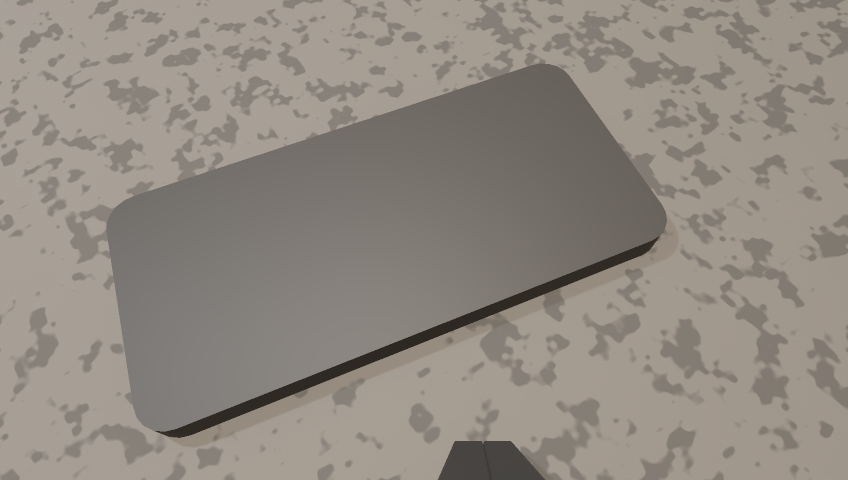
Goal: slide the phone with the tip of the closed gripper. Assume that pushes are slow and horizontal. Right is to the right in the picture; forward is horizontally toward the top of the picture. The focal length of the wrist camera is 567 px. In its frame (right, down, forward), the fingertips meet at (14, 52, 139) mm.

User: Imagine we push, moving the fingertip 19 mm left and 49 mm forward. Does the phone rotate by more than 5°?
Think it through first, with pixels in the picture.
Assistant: The push goes from (482, 454) to (407, 272).
In the picture, it goes mostly up.
The center of mass is at (384, 225).
The push's line passes through the center of mass.
Pushing up, through the center of mass, slides it with almost no turn.
Answer: No

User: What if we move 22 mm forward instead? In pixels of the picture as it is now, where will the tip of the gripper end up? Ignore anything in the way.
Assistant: (478, 365)
